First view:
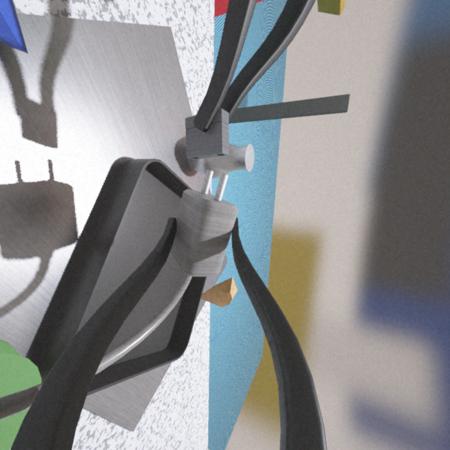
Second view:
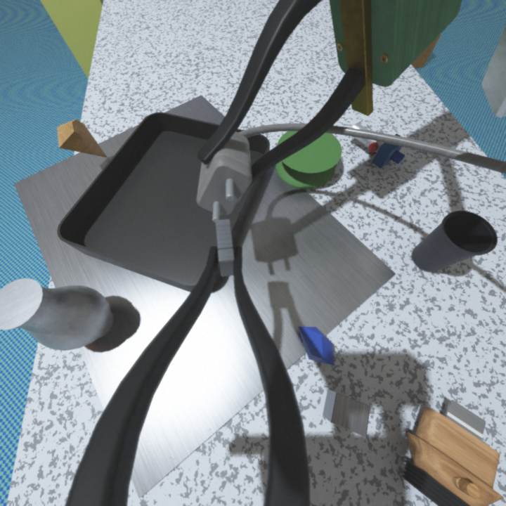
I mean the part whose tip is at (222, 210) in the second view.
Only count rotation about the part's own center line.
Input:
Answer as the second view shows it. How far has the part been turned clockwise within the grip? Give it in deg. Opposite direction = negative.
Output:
-30.8

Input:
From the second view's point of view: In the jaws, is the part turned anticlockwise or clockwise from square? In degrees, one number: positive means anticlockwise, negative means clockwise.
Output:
30.8

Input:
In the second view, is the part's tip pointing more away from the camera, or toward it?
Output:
toward
